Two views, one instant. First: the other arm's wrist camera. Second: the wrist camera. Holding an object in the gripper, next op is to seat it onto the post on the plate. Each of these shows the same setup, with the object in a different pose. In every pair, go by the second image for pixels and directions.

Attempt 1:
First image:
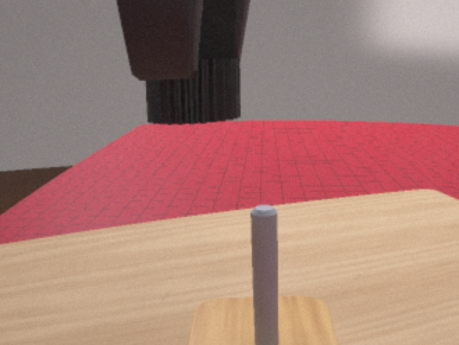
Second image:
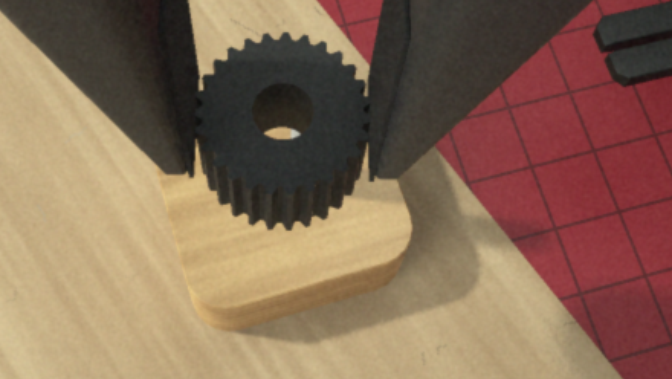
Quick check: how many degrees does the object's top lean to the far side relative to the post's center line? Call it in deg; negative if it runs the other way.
0
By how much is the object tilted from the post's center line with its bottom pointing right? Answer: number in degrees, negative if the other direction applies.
0
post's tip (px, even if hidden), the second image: x=311, y=94
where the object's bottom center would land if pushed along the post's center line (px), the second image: x=281, y=201
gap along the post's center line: 23 mm

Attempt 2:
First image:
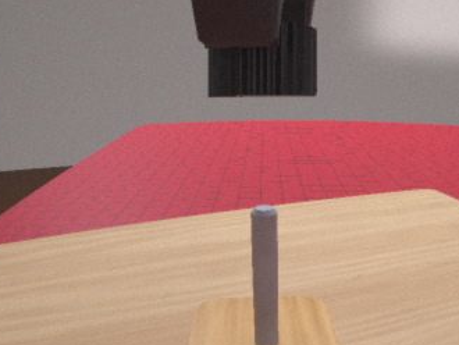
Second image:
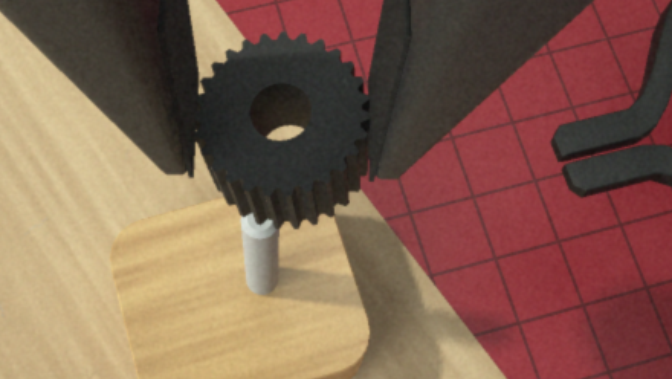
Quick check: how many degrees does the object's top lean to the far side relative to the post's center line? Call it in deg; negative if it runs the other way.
-1
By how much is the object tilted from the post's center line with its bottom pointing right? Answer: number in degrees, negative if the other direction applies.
5
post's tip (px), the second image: x=260, y=218
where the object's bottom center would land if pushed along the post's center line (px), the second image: x=286, y=212
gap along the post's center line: 30 mm

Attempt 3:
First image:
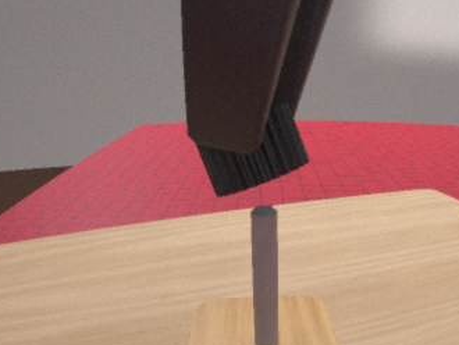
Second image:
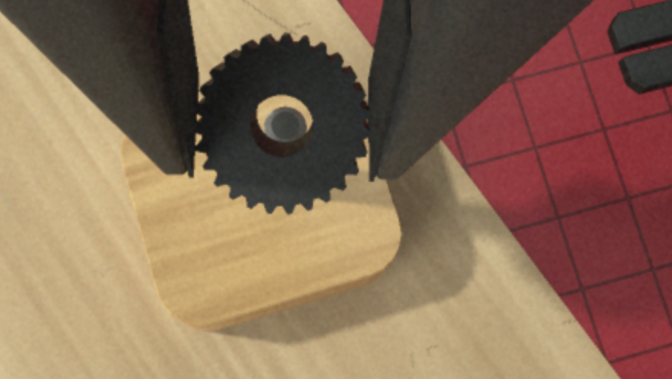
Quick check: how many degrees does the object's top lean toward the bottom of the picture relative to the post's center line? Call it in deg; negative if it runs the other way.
21
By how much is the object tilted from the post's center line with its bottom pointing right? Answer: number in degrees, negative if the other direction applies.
2
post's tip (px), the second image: x=285, y=125
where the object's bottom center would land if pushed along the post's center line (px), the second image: x=285, y=127
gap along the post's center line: 8 mm

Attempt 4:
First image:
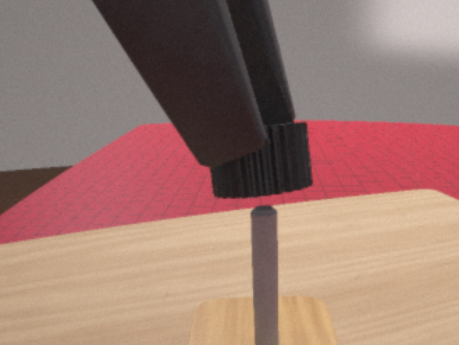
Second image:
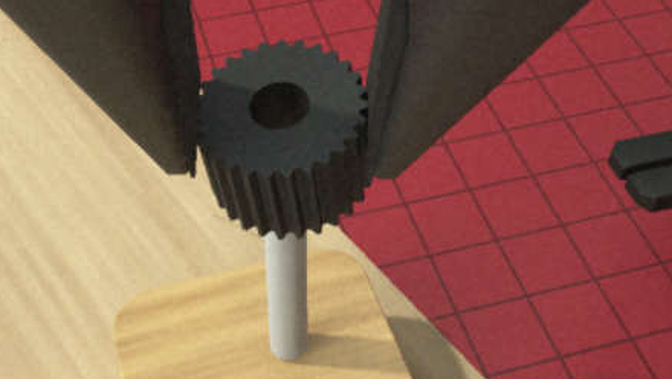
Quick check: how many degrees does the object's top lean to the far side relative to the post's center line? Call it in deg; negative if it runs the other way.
-8
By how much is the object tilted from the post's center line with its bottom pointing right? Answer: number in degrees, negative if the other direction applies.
6
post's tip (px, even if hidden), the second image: x=284, y=194
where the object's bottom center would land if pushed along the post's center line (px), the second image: x=292, y=193
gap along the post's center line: 6 mm

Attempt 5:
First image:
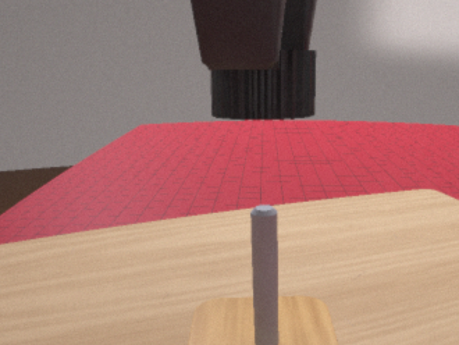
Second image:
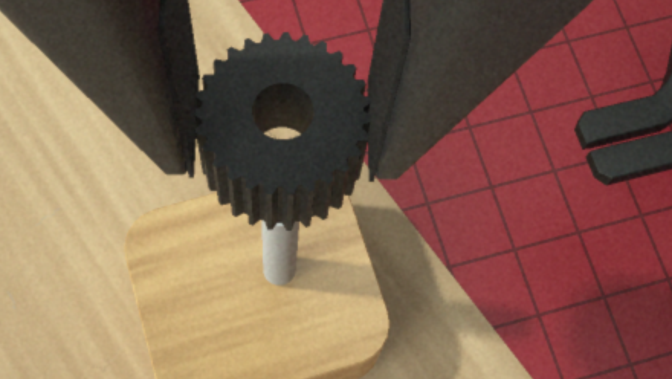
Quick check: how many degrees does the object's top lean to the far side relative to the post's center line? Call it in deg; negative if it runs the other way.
0
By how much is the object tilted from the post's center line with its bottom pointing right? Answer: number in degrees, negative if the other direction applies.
0
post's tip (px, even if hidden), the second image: x=280, y=205
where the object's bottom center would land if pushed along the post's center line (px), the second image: x=280, y=205
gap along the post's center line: 25 mm

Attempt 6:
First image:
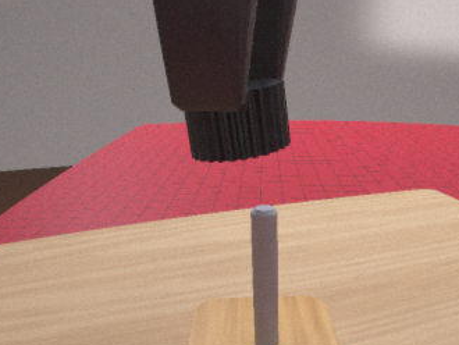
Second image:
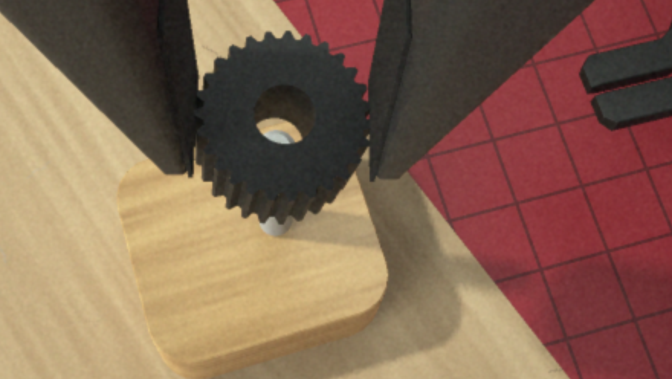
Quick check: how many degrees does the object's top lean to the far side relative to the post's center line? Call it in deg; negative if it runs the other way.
-6
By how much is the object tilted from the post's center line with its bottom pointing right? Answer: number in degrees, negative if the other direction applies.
-5
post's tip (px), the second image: x=276, y=146
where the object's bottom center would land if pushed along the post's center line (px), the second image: x=274, y=178
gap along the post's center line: 16 mm
